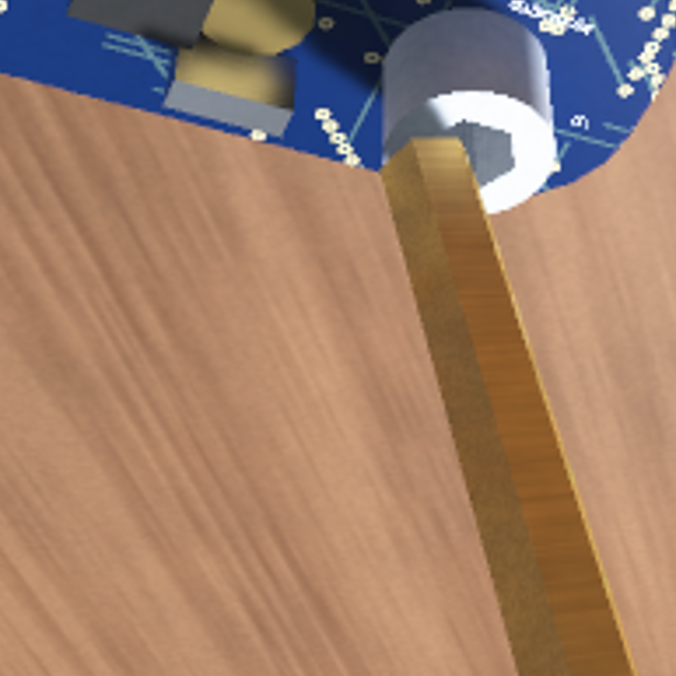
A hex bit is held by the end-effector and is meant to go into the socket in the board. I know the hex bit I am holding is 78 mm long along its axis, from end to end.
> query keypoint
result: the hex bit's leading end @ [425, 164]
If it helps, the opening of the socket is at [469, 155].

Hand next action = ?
Swing the hex bit's tail end 11° left and 2° towards the camera, pivoting on its leading end. Twist it 10° clockwise, as seen from its tail end. Move the hex bit 2.8 mm right and 1.0 mm away from the camera. Then guide it straight in.

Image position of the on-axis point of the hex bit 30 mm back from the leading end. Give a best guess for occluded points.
[547, 571]

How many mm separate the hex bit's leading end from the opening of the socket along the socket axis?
1.7 mm

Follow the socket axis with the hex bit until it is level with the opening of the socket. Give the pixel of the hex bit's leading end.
[425, 146]

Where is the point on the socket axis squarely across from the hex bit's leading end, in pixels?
[470, 173]

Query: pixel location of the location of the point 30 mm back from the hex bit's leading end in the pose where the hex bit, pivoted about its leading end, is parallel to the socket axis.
[434, 576]
